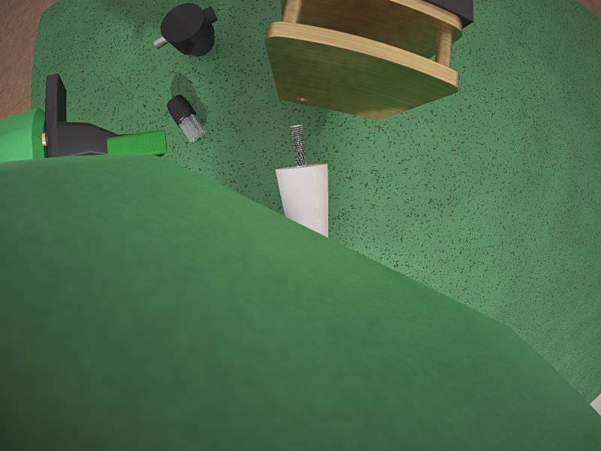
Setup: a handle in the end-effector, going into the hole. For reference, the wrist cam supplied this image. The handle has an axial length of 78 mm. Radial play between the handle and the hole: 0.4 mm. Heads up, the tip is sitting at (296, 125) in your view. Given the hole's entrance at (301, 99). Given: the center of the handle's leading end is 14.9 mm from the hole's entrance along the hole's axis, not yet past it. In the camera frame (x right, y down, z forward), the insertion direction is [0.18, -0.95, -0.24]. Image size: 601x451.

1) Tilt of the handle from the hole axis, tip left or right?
left
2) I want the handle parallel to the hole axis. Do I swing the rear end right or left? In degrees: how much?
left, 17°
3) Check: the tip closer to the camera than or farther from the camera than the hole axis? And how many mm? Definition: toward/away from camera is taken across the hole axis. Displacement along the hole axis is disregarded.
Unclear from this view: probably between 8 mm closer and 2 mm farther. I'd look again from closer, or from another side.
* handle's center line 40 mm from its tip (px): (305, 207)
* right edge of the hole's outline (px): (308, 100)
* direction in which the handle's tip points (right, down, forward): [-0.11, -0.96, -0.25]
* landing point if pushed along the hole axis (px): (302, 96)
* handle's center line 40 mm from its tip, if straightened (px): (281, 206)
